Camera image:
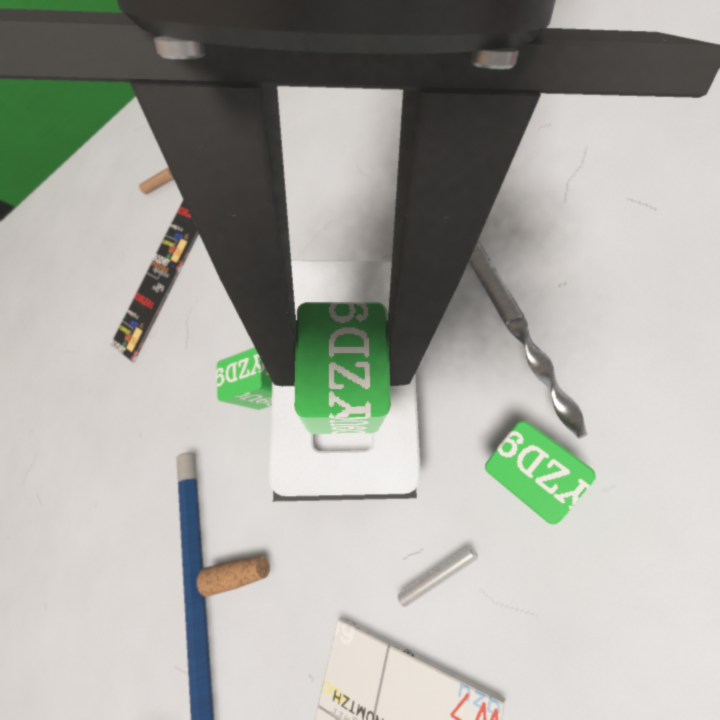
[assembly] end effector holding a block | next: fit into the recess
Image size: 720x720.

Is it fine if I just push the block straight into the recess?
Yes. It's lined up and straight, so guide it straight in.

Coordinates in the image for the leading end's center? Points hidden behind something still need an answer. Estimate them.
[342, 386]

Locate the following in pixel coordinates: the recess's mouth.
[342, 412]

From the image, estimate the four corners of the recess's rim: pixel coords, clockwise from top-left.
[313, 376], [371, 376], [373, 450], [312, 451]

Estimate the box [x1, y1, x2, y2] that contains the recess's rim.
[312, 376, 373, 451]

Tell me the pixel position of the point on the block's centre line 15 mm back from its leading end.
[342, 372]

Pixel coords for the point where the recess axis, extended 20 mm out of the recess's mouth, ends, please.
[342, 401]

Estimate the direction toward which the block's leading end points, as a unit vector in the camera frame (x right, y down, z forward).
[-0.05, 0.27, 0.96]

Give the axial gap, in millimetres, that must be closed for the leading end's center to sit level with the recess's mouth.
Unclear when looking along the axis: roughly 24 to 42 mm. A side view would help.

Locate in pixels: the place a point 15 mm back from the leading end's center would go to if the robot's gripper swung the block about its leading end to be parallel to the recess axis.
[342, 372]

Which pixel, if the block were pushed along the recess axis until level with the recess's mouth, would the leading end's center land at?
[342, 411]

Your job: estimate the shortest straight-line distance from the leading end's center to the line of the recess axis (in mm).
0 mm
